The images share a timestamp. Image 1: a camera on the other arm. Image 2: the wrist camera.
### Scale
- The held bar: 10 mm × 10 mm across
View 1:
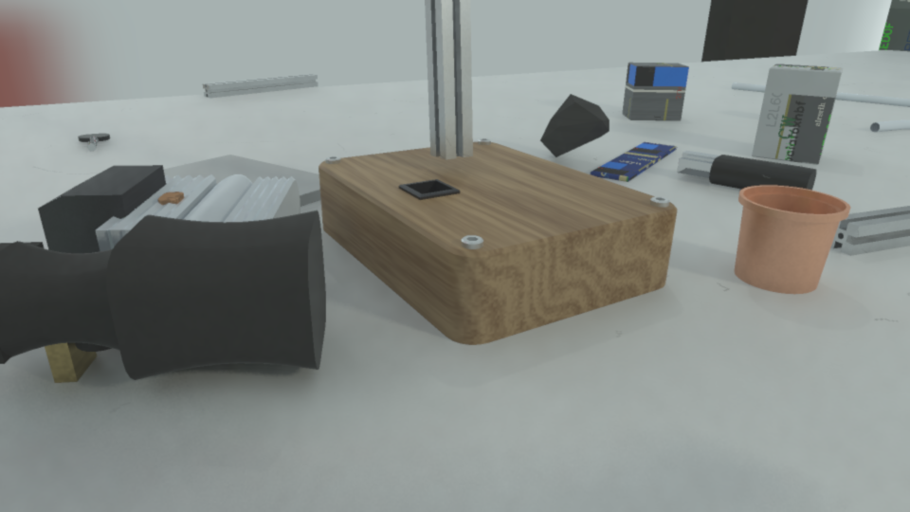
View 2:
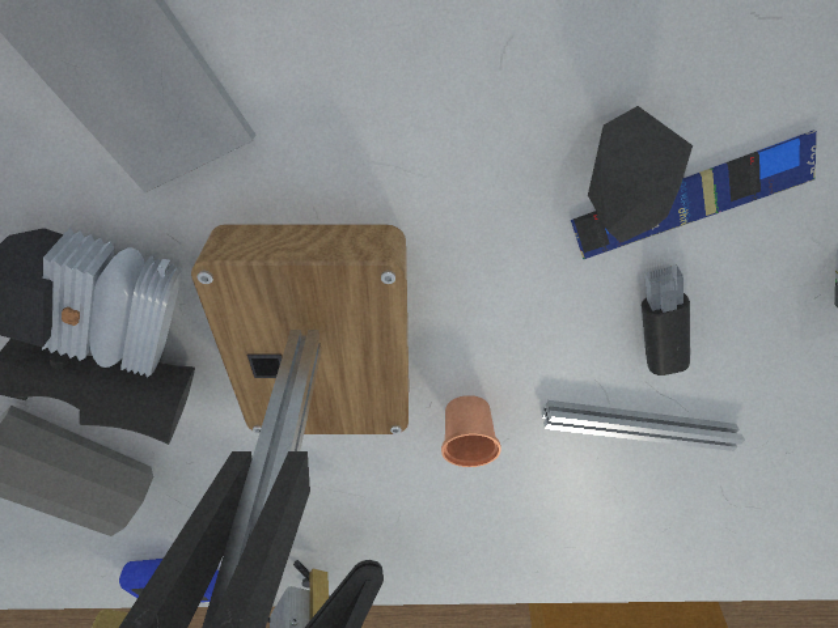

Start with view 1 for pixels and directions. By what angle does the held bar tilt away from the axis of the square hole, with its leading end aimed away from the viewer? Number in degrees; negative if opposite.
-4

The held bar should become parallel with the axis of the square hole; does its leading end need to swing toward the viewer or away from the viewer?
away

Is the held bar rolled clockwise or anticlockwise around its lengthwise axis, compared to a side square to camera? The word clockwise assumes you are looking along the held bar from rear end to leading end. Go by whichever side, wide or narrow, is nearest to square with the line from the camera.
anticlockwise

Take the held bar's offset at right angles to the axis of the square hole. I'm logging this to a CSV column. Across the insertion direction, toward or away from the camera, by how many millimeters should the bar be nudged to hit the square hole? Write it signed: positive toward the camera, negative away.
25.0

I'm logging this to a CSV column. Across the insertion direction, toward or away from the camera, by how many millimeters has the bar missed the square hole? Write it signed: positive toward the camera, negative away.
-25.0
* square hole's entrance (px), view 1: (429, 186)
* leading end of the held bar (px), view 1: (451, 155)
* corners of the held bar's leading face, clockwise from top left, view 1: (430, 155), (456, 152), (473, 156), (446, 159)
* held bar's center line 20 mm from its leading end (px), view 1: (449, 92)
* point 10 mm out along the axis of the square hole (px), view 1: (429, 152)
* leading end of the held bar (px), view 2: (306, 340)
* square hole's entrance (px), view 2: (267, 367)
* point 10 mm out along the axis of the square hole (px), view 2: (261, 387)
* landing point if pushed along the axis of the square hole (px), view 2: (307, 334)
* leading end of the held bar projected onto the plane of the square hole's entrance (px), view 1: (451, 165)
